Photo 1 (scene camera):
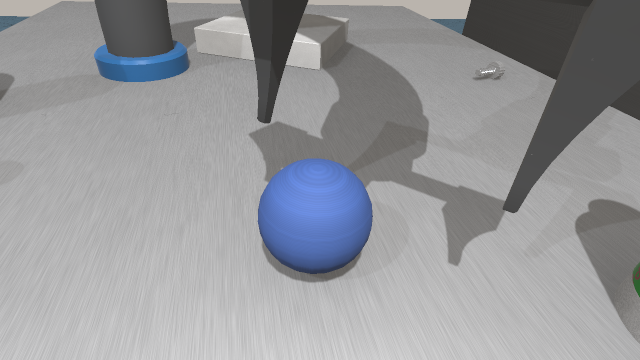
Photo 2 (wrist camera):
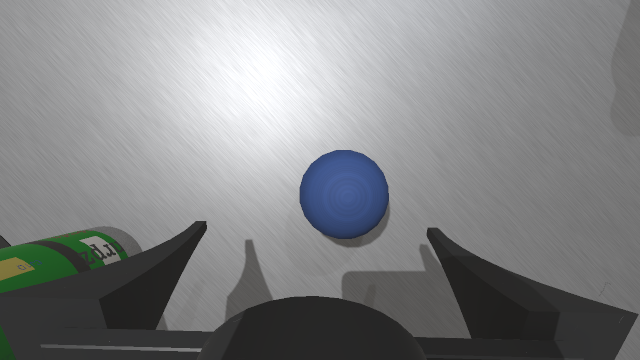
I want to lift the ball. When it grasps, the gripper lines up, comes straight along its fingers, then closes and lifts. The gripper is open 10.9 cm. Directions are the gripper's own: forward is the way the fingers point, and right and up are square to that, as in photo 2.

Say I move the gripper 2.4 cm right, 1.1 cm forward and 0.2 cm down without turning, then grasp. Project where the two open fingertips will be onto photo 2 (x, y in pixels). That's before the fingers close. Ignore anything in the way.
(259, 218) and (464, 223)

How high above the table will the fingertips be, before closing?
4.3 cm

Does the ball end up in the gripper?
No.

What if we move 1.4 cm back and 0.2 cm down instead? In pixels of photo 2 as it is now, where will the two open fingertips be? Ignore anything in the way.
(195, 245) and (436, 252)

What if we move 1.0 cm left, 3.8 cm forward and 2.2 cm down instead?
(215, 224) and (386, 229)

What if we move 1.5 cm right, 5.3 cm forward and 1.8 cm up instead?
(257, 159) and (427, 164)

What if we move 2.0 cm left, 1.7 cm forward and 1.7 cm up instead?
(176, 179) and (383, 185)
